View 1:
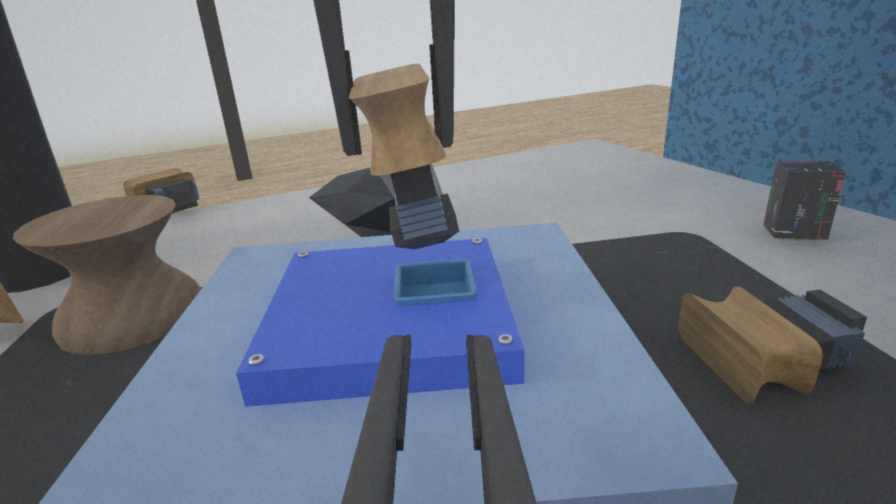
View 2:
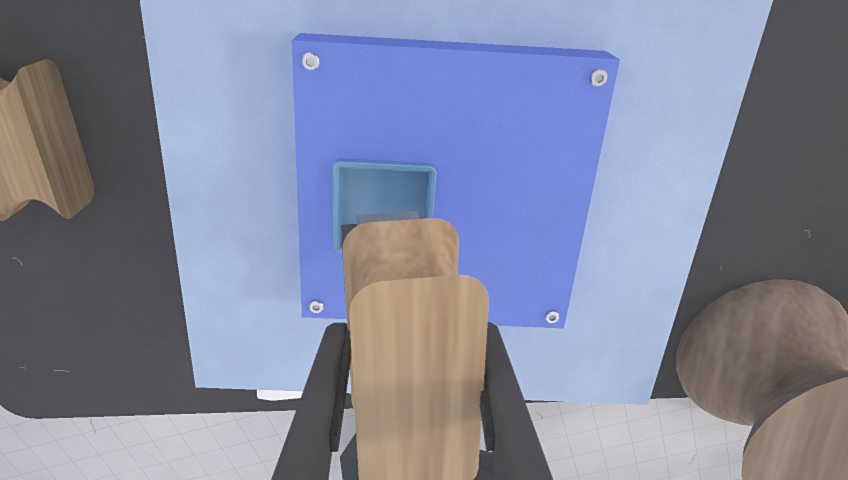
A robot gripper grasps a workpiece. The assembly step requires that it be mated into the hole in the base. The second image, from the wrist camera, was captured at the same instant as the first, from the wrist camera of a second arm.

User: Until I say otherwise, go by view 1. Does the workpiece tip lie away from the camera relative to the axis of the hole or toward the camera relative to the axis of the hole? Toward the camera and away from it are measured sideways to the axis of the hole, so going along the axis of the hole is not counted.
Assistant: Away
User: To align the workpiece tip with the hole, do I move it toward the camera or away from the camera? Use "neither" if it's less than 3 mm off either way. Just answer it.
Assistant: Toward
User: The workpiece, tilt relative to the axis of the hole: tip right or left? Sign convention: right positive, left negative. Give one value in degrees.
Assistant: 9
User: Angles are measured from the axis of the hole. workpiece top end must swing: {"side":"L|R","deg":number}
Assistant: {"side":"R","deg":9}
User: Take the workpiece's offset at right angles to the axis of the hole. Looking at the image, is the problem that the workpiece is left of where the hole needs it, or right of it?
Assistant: It's left of it.
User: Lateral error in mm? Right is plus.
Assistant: -1.3 mm
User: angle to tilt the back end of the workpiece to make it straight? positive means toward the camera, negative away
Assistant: -2°
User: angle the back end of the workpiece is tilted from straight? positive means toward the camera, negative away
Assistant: +2°
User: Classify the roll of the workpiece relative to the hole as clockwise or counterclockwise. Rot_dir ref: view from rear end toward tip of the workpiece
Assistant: Counterclockwise
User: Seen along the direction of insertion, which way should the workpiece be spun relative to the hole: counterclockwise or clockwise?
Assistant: It should be spun clockwise.
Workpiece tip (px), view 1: (428, 240)
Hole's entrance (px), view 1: (433, 277)
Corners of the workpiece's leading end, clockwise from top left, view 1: (413, 237), (440, 231), (443, 242), (414, 249)
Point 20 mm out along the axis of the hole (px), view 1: (430, 233)
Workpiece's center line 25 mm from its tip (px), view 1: (414, 184)
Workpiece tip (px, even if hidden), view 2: (384, 251)
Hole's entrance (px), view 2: (383, 211)
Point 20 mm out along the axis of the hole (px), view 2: (380, 240)
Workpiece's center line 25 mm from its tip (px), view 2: (394, 294)
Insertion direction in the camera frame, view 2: [-0.01, -0.45, 0.89]
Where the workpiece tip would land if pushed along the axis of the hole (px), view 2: (386, 230)
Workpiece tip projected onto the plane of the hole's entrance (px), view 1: (430, 270)
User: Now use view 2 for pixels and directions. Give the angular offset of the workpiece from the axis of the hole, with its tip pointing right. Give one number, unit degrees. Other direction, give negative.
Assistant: -9
